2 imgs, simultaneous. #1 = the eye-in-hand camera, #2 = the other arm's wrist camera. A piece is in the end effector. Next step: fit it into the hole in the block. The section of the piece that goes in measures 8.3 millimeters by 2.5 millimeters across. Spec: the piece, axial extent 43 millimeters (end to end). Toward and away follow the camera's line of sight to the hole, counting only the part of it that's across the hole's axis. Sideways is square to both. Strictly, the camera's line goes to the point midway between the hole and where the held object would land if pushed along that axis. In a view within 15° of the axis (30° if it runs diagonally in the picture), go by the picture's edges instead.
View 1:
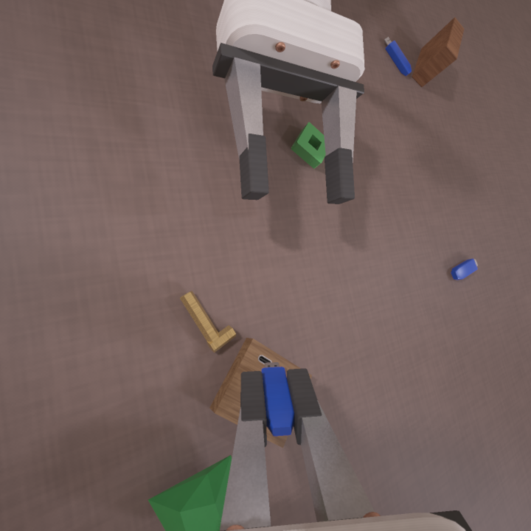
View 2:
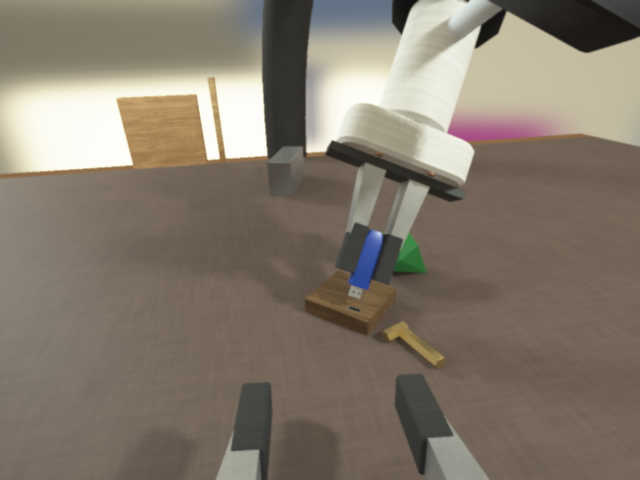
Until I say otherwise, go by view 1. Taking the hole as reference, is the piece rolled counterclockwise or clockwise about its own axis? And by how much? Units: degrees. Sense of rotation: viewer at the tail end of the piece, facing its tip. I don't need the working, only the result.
38 degrees counterclockwise
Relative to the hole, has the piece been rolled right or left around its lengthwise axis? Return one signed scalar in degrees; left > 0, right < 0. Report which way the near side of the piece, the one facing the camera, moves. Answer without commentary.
38
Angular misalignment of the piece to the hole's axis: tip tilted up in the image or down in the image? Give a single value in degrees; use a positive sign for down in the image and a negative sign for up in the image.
-33
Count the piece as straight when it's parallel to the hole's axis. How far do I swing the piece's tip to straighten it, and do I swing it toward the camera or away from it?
11°, toward the camera
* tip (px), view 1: (271, 364)
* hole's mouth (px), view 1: (265, 360)
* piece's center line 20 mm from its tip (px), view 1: (275, 390)
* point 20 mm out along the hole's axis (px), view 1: (281, 365)
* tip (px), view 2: (354, 297)
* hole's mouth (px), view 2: (354, 309)
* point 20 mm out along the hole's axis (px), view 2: (354, 282)
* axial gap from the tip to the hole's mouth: 8 mm
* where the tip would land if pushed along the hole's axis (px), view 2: (354, 308)
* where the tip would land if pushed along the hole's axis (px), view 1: (265, 362)
